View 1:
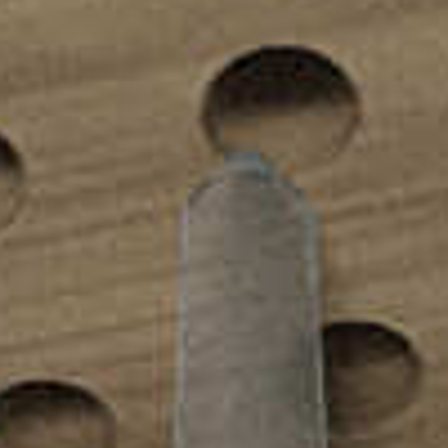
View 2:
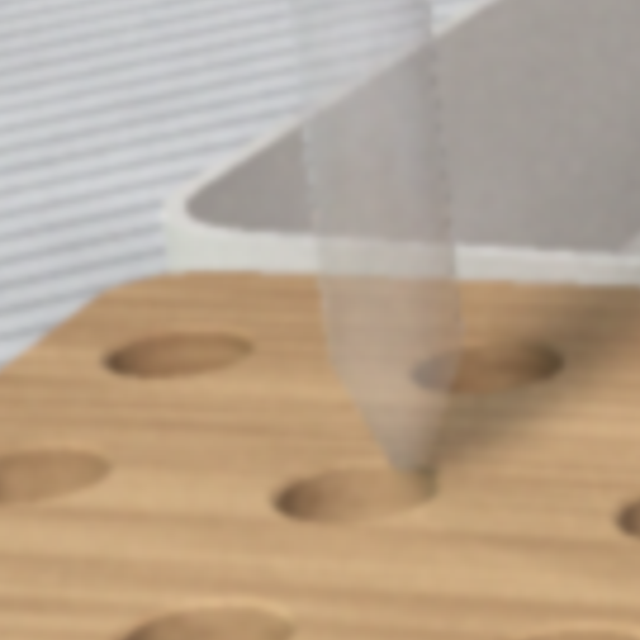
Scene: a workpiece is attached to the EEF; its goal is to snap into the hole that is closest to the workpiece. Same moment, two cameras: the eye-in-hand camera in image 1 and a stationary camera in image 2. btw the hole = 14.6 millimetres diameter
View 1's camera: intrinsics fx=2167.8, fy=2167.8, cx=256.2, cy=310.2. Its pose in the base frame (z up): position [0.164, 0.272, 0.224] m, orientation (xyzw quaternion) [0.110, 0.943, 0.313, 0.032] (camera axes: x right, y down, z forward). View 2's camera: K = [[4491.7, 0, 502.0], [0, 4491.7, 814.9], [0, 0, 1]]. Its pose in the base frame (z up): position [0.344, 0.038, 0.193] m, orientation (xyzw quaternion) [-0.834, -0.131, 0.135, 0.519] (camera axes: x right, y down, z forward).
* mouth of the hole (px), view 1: (281, 117)
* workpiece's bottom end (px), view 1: (247, 160)
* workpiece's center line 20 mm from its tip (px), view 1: (248, 285)
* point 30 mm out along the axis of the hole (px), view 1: (287, 308)
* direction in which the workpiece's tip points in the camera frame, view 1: [-0.01, -0.60, 0.80]
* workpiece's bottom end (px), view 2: (408, 464)
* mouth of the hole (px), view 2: (355, 490)
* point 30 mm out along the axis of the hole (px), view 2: (319, 165)
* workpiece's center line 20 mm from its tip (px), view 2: (385, 250)
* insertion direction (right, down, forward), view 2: [0.09, 0.90, 0.43]
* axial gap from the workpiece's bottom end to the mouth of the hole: 1.4 mm
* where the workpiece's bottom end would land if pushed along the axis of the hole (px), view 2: (409, 479)
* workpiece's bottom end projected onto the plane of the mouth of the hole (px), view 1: (247, 152)
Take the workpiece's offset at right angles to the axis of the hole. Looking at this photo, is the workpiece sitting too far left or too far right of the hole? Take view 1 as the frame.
It's sitting too far left.
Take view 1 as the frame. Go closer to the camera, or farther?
Closer.
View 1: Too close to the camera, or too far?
Too far.
